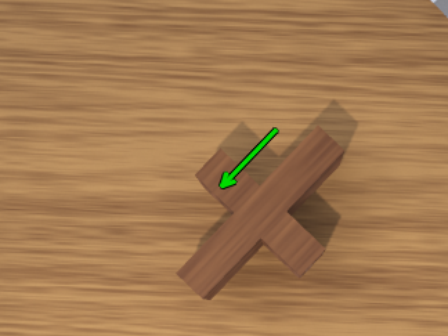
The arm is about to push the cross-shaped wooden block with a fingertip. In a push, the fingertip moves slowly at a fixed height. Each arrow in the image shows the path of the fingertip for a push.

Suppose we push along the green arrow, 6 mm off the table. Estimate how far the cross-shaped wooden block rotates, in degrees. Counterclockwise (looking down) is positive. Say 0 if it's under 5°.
23
